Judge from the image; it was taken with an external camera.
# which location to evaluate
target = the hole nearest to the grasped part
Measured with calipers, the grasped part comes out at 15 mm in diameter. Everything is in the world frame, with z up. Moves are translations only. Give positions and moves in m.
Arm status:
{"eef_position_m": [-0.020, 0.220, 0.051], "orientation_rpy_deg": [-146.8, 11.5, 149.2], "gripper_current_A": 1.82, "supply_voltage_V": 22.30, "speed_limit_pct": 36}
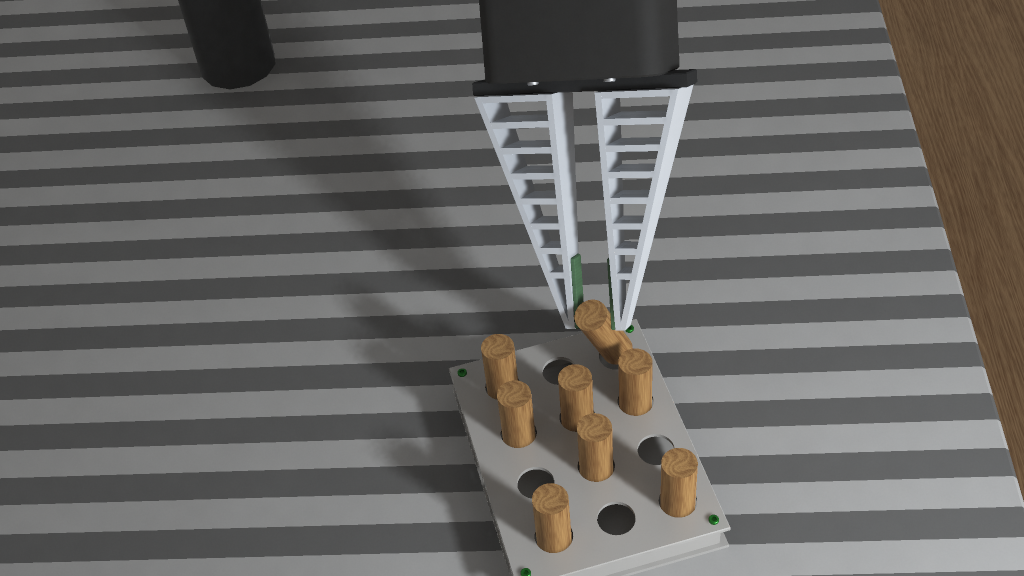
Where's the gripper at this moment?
[-0.020, 0.220, 0.051]

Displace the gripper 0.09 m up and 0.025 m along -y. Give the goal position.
[-0.020, 0.195, 0.141]

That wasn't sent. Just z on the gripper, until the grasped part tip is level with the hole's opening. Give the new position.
[-0.020, 0.220, 0.046]
